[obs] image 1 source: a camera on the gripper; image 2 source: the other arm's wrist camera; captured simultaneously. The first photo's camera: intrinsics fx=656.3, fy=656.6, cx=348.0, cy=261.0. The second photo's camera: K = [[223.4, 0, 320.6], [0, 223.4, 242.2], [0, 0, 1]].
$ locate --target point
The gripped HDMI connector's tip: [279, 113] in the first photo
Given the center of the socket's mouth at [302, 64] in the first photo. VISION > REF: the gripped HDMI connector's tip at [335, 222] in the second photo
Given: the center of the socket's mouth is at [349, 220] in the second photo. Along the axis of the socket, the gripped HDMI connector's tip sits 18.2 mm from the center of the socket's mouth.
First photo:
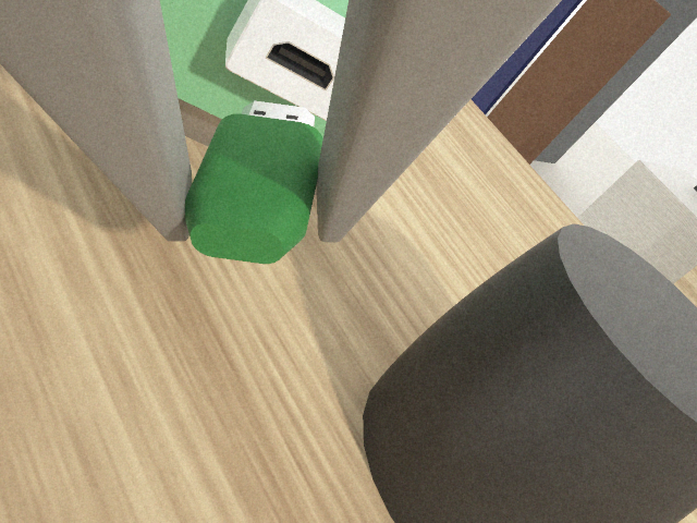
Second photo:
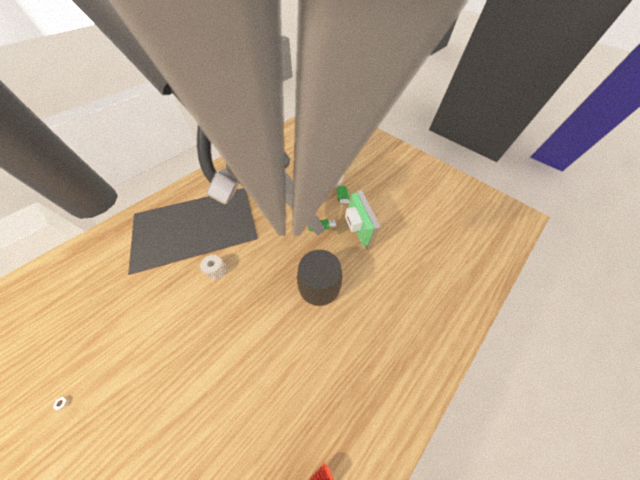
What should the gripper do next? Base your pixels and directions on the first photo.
Swing the gripped HDMI connector's rear end 12 degrees right, pivoting on its tip. Turn it 28 degrees clockwise, as seen from its rear end. Move the gripped HDMI connector 6 mm right and 1 mm to the near side. Then guide it straight in.
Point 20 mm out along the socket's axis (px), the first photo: [308, 111]
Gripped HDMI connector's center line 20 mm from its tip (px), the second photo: [321, 225]
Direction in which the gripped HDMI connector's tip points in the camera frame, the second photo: [0.99, -0.15, -0.04]
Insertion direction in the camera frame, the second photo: [0.96, -0.23, 0.15]
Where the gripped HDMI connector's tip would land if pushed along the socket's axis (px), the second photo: [347, 219]
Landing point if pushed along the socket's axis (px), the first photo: [277, 70]
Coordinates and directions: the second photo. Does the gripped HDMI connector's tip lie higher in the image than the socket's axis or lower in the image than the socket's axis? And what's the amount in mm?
1 mm higher
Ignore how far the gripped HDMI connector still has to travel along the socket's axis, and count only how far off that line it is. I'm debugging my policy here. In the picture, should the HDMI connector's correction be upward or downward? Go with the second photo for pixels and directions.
Downward
